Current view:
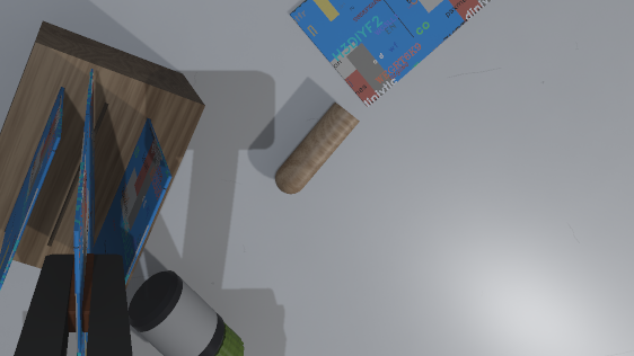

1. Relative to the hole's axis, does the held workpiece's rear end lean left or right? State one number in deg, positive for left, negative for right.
+4

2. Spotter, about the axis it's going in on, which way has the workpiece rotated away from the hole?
Counterclockwise

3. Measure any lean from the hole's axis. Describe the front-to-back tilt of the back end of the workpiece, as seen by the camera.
Leaning away from the camera

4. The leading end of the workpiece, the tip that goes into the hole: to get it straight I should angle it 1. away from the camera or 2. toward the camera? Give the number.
1

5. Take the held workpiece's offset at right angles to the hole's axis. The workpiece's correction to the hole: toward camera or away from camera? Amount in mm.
Away from camera, 12.8 mm.

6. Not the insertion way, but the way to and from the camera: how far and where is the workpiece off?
12.8 mm too close to the camera

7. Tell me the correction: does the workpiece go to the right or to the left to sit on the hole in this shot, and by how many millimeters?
To the left, 5.5 millimeters

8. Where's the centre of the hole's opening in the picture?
[77, 176]

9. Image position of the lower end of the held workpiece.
[92, 145]

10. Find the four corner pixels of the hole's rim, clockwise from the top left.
[103, 104], [108, 106], [51, 244], [47, 243]

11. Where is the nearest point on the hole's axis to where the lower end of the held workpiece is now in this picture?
[77, 183]

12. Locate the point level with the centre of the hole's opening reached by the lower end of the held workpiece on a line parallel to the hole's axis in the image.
[92, 139]
